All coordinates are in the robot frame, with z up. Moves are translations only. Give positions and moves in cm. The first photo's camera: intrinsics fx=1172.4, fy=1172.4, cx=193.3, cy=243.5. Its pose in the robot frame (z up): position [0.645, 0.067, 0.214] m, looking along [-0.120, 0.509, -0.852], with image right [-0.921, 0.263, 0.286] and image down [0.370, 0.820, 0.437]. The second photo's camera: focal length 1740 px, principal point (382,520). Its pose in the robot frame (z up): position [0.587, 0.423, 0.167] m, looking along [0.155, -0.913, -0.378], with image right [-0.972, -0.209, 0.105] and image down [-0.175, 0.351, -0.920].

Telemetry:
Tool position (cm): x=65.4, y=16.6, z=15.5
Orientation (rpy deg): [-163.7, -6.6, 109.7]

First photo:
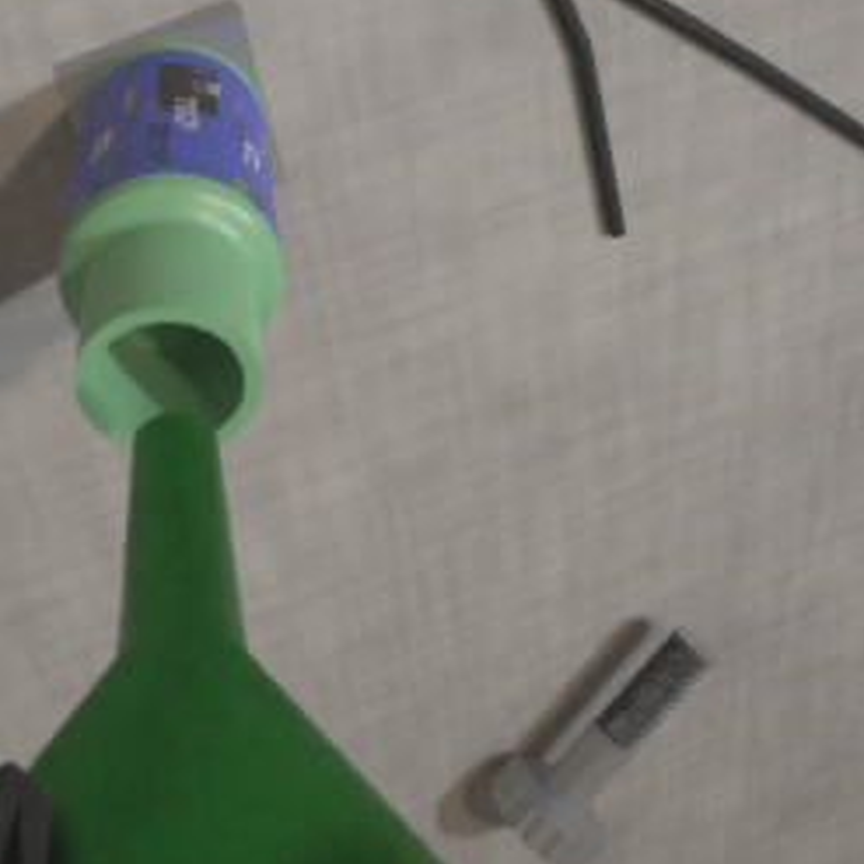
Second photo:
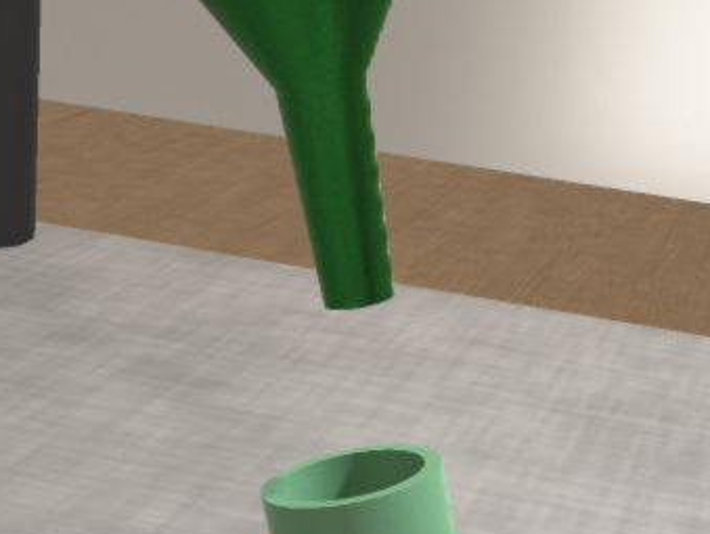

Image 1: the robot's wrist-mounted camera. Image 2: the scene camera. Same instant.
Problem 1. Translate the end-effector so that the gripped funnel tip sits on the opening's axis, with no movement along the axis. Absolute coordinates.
x=65.8, y=17.6, z=15.4
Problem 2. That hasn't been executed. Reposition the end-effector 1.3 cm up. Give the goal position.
x=65.4, y=16.6, z=16.8
